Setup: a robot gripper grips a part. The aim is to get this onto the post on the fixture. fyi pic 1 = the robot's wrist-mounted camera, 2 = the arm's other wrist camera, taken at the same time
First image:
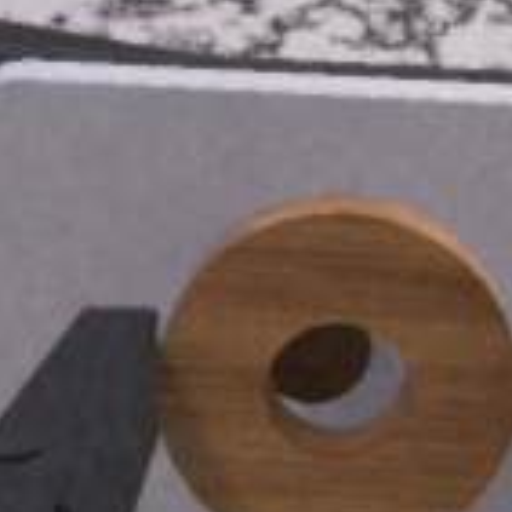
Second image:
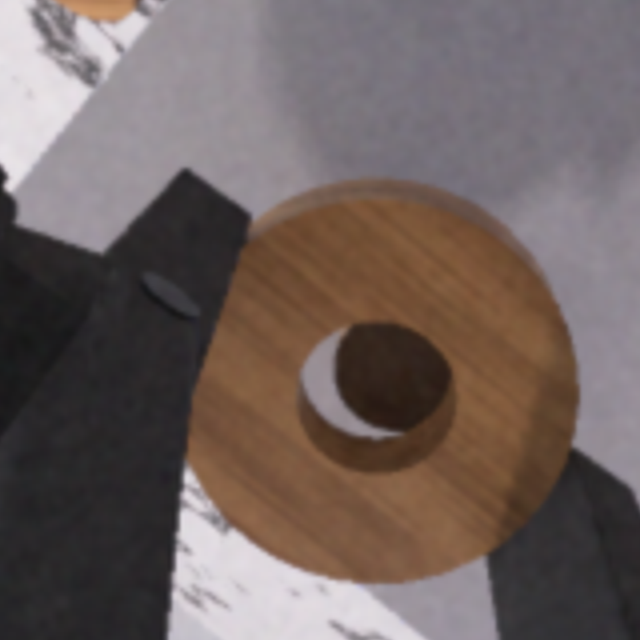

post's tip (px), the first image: [314, 350]
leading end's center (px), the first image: [337, 362]
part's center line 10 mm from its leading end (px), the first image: [337, 390]
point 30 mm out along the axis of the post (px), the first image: [335, 460]
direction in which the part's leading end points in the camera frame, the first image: [0.00, -0.30, 0.95]
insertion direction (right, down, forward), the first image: [-0.09, -0.36, 0.93]
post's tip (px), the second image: [396, 369]
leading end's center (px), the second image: [376, 365]
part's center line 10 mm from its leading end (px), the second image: [376, 396]
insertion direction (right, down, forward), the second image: [0.03, -0.20, 0.98]
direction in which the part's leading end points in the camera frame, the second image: [0.00, -0.30, 0.95]
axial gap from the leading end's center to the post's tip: 4.3 mm
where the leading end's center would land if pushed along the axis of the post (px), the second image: [377, 357]
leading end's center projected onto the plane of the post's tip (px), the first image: [334, 348]
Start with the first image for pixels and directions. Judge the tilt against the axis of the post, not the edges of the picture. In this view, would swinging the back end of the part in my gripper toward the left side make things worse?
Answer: Yes
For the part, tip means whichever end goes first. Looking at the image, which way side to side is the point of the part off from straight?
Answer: Right
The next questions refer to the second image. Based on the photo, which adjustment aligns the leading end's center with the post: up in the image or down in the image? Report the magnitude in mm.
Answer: down, 1.3 mm
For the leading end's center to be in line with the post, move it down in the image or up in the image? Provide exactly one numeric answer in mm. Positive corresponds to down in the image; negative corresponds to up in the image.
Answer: 1.3
